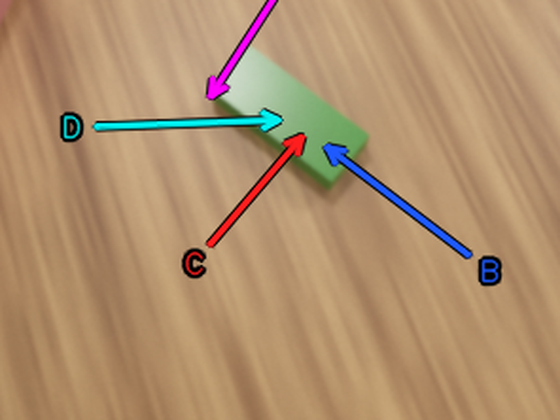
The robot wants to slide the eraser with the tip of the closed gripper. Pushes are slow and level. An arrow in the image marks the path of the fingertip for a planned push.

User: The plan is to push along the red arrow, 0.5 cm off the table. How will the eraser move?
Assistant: It slides, and turns counterclockwise by about 25° (seen from above).
